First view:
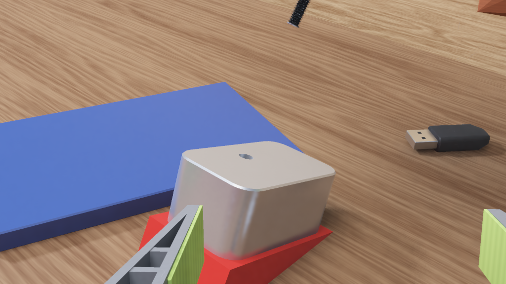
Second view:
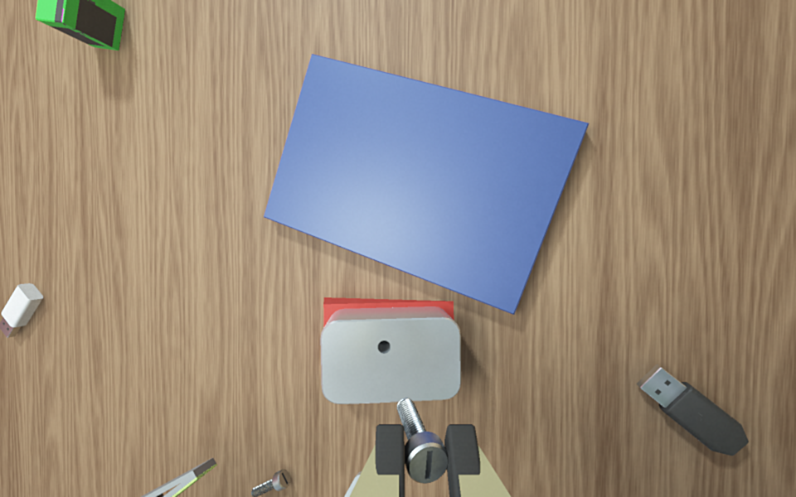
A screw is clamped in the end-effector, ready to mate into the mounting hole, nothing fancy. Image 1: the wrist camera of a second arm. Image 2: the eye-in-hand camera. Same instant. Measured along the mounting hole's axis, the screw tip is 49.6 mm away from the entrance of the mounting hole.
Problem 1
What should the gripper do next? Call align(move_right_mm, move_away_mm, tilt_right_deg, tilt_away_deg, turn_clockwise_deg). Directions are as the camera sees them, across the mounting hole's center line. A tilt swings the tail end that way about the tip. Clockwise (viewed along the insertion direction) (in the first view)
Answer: align(-4.3, -3.0, -10, -3, 0)
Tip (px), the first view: (292, 25)
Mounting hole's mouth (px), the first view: (246, 156)
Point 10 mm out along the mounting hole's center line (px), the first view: (252, 131)
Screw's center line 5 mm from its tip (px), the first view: (298, 11)
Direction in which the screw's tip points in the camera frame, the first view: [-0.41, 0.89, 0.23]
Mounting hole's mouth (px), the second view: (384, 347)
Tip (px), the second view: (405, 406)
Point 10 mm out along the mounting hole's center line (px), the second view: (384, 354)
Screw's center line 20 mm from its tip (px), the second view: (425, 456)
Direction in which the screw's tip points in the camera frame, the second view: [-0.20, -0.13, 0.97]
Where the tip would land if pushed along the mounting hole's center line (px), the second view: (396, 350)
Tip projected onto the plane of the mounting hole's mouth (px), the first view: (258, 157)
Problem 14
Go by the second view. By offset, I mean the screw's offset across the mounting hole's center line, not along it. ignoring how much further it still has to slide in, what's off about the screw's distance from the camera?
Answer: it's too far
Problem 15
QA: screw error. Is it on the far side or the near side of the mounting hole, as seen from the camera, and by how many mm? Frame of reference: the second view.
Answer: Far side, 2.2 mm
